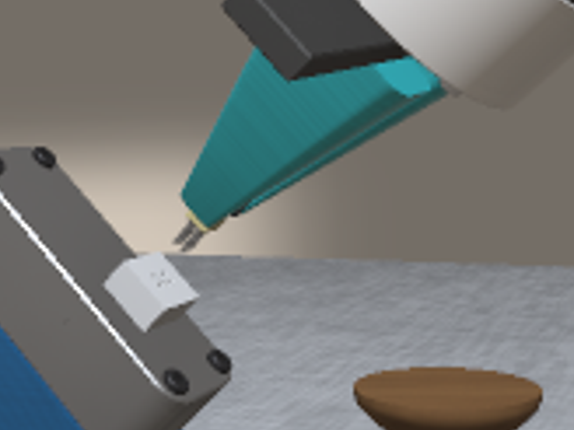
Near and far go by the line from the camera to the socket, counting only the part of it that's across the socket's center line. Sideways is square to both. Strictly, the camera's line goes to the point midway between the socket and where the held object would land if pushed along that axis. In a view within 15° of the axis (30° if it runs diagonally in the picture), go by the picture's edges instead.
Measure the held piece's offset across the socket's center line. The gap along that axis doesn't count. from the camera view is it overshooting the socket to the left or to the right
to the left

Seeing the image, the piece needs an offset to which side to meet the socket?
The right

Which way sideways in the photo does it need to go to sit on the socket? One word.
right
